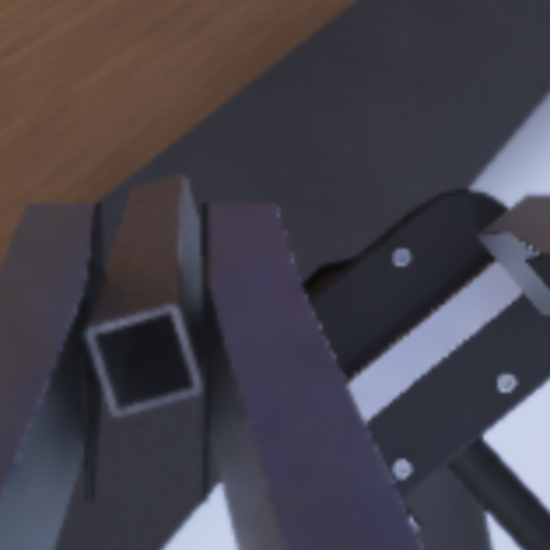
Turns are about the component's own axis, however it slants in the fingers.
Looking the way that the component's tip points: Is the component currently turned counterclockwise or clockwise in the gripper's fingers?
Counterclockwise
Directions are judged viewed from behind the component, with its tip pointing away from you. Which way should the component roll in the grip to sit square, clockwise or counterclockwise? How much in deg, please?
17° clockwise
